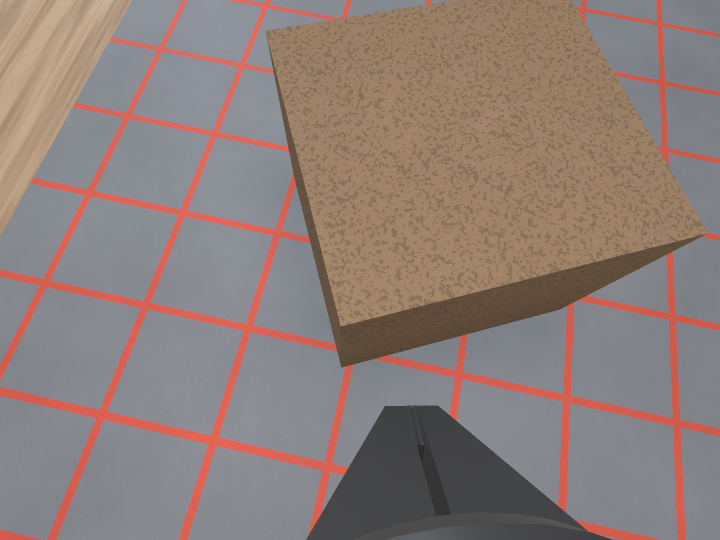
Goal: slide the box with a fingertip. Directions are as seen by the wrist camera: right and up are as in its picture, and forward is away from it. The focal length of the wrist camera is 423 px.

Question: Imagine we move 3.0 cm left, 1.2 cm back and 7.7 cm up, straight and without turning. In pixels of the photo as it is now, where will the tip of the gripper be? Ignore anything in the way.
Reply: (303, 143)

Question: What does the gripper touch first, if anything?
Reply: The box
